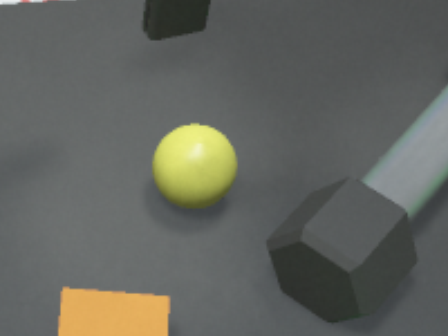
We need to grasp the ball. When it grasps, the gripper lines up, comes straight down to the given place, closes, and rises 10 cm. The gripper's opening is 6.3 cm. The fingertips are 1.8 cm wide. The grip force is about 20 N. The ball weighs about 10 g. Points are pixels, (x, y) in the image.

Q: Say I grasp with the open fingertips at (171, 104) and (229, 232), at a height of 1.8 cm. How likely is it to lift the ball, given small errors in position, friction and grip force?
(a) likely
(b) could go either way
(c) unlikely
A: a
